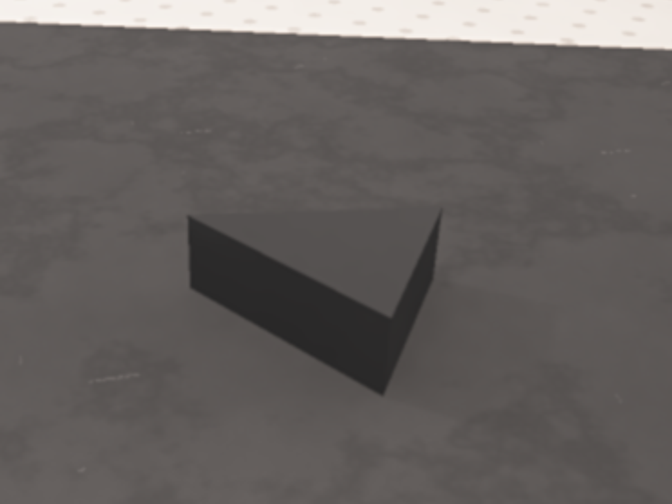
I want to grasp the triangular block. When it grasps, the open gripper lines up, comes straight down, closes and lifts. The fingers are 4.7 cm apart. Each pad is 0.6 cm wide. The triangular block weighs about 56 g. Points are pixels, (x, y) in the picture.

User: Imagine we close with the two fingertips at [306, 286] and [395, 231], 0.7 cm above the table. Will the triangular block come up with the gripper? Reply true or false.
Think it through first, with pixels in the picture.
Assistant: Way in: a finger hits the triangular block at [302, 231].
Answer: false
